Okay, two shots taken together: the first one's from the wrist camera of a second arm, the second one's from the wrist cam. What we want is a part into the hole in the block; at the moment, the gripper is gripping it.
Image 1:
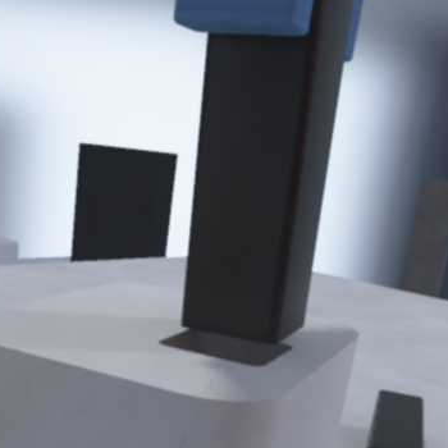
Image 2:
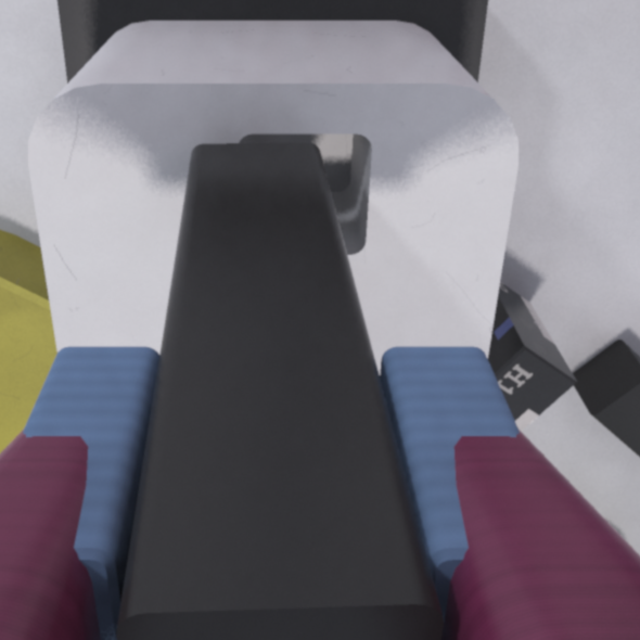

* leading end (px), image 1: (243, 325)
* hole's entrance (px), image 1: (227, 344)
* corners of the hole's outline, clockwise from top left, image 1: (153, 343), (199, 325), (296, 346), (260, 368)
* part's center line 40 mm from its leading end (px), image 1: (271, 100)
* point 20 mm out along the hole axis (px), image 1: (243, 235)
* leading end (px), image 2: (256, 202)
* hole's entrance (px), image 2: (303, 196)
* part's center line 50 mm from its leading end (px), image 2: (267, 426)
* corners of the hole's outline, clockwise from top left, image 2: (236, 133), (372, 133), (365, 255), (239, 255)
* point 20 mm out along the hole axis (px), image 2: (309, 256)
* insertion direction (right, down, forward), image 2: [0.00, -0.45, 0.89]
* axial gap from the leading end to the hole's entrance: 3 mm
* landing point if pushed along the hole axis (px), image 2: (256, 196)
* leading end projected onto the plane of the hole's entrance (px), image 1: (241, 338)

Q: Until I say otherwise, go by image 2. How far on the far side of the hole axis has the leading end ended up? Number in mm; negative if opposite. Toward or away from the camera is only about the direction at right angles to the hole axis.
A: 0

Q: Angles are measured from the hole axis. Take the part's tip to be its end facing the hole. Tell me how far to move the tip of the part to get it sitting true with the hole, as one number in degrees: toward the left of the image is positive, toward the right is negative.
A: -2°

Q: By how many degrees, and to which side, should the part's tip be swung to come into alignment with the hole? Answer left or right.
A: 2 degrees, right

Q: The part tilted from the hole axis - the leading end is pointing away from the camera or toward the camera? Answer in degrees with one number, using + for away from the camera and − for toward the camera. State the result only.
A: -1

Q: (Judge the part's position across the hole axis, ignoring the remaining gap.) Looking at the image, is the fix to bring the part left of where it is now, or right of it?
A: The fix is to bring it right.

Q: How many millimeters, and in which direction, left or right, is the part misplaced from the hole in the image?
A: 7 mm, left
